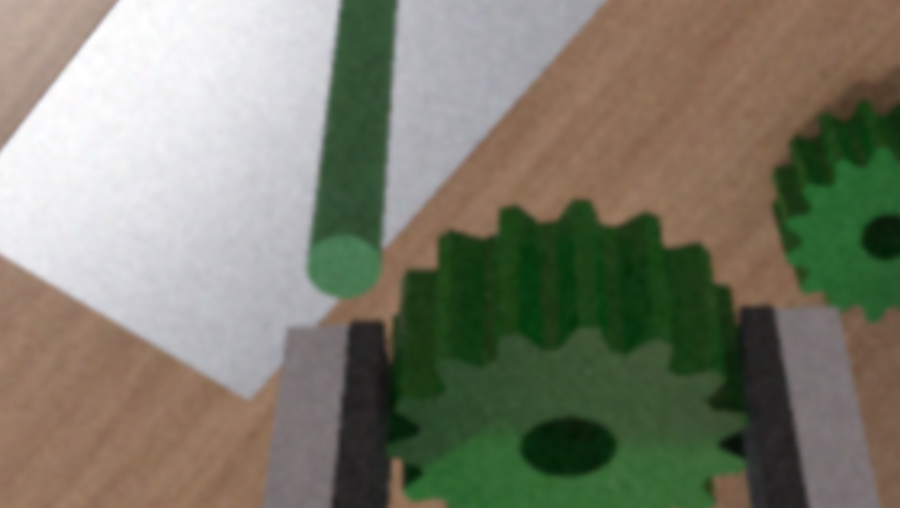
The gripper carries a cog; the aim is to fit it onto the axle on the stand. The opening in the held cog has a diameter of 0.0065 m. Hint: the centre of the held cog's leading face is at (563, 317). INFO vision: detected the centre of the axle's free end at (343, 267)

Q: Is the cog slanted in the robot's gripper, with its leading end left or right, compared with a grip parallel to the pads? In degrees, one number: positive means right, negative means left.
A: 0
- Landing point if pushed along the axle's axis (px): (551, 177)
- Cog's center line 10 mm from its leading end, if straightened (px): (570, 409)
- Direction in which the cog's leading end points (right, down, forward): [-0.02, -0.61, 0.80]
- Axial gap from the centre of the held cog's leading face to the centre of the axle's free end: 1.86 cm
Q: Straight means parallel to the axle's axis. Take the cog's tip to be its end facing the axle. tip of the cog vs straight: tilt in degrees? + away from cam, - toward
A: -14°
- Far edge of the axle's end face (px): (344, 298)
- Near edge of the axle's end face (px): (343, 235)
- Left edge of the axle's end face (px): (306, 267)
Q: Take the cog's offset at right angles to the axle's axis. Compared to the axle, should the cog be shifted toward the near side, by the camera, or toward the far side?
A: Toward the far side, 8.6 mm.
